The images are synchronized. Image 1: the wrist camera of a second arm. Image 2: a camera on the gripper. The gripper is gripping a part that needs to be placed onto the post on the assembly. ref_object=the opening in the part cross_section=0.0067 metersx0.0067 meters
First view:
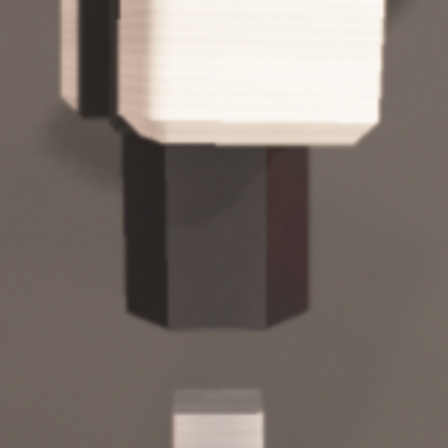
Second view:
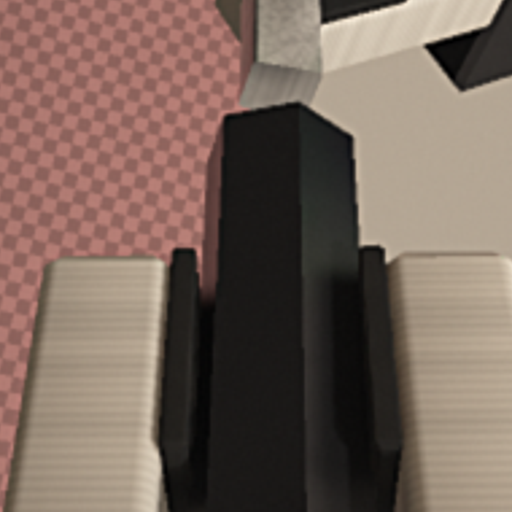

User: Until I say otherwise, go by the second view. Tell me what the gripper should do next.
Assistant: It's lined up and straight, so slide it straight on.
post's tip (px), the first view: (217, 401)
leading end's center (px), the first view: (217, 314)
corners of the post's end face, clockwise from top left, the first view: (174, 389), (260, 388), (263, 413), (172, 414)
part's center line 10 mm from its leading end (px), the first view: (215, 173)
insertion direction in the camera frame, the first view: [0.01, 0.98, 0.18]
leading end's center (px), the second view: (279, 146)
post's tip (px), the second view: (280, 89)
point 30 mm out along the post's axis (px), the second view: (281, 414)
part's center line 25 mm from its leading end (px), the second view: (280, 432)
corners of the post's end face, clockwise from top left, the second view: (254, 60), (323, 72), (305, 117), (237, 106)
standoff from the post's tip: 6.3 mm
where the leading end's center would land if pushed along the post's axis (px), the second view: (279, 89)
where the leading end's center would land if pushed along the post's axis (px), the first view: (218, 400)
